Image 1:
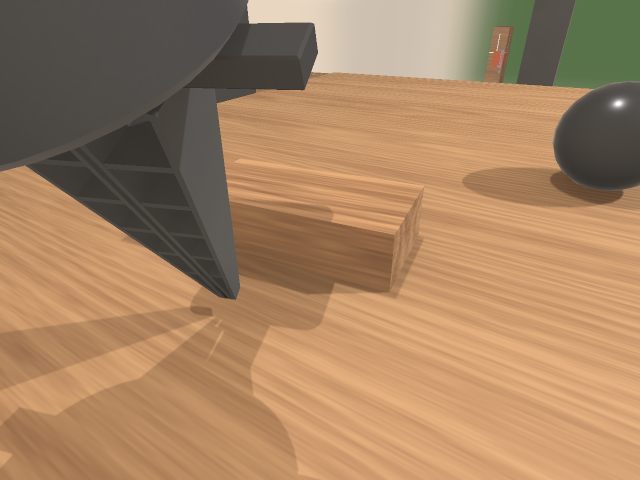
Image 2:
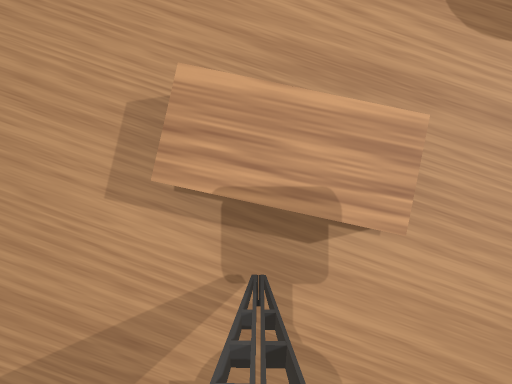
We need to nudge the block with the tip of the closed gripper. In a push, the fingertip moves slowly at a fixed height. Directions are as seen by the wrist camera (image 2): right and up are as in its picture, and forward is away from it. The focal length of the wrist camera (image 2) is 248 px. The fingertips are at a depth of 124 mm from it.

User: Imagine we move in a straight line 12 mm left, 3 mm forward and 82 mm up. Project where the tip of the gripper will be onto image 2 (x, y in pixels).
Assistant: (234, 117)

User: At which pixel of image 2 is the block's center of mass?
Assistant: (286, 154)

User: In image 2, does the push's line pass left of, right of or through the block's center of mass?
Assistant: Left of it

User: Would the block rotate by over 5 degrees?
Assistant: Yes

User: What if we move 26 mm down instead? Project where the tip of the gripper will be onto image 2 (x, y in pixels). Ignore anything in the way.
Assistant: (258, 331)

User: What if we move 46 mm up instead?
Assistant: (258, 188)
